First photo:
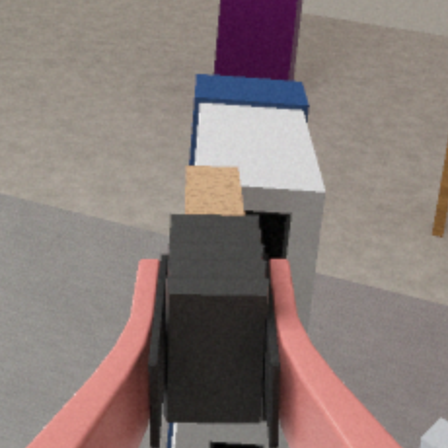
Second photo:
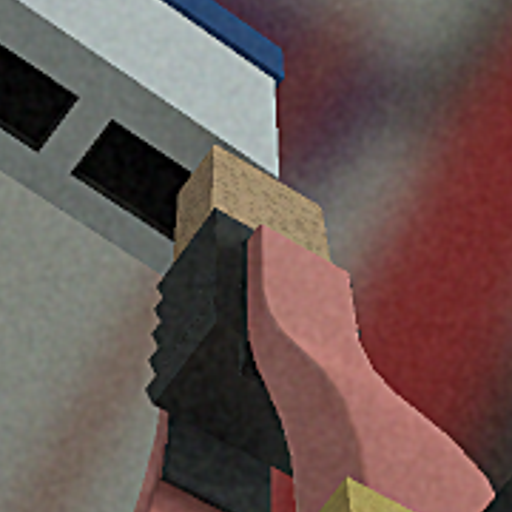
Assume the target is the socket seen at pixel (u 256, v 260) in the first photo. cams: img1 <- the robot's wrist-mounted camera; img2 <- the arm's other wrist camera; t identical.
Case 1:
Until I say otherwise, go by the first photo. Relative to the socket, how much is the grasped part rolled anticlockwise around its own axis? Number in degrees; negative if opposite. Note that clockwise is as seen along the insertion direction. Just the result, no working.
3
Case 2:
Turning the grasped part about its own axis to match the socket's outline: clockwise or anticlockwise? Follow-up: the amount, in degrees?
Clockwise, 3°
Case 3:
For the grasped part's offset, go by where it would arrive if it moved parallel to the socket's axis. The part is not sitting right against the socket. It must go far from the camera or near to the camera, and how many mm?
Far from the camera, by 16 mm.
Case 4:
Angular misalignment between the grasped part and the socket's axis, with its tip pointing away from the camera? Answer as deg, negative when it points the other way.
3
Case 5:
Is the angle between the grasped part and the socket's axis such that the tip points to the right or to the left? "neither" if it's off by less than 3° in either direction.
neither
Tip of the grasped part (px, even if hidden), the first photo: (210, 212)
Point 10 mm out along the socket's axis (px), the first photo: (259, 285)
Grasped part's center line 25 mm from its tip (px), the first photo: (212, 272)
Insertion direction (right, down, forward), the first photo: [0.00, -0.28, 0.96]
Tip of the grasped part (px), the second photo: (250, 197)
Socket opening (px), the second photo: (147, 184)
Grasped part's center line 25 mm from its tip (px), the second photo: (254, 281)
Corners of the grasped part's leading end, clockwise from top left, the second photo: (215, 144), (317, 204), (283, 248), (182, 190)
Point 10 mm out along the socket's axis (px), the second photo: (141, 211)
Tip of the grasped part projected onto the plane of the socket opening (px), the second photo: (250, 181)
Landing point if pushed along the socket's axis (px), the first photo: (210, 199)
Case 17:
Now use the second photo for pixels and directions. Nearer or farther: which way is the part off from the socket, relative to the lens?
Nearer
